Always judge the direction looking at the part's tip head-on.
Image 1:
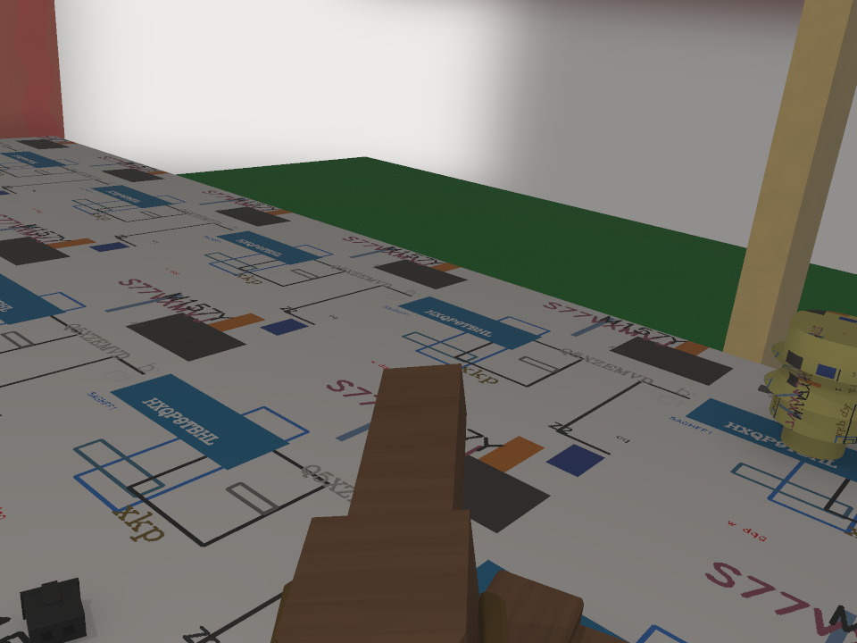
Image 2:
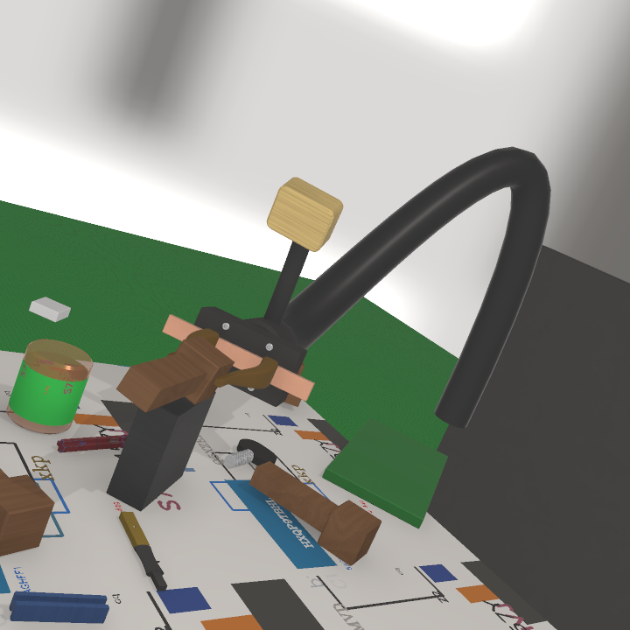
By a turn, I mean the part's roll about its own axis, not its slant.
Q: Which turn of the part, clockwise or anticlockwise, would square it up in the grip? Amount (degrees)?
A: 11° anticlockwise
